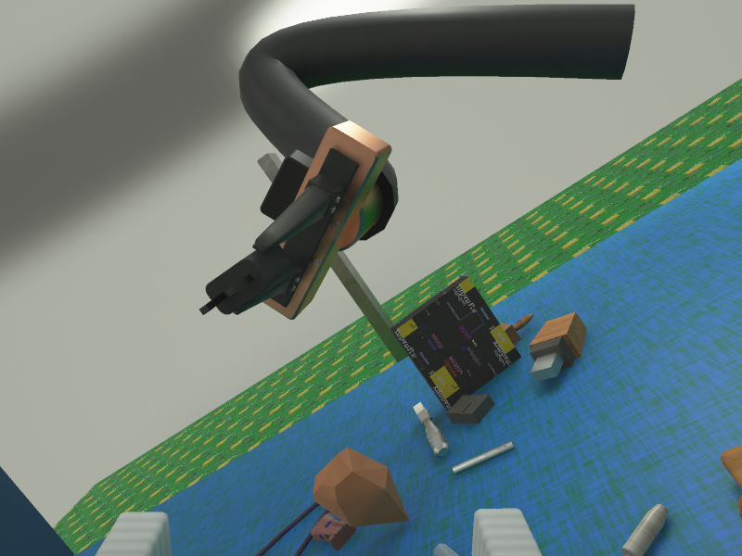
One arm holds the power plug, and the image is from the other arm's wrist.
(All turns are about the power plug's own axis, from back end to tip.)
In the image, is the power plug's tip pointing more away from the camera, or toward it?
toward

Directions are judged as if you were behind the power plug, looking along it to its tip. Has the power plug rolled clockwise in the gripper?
no
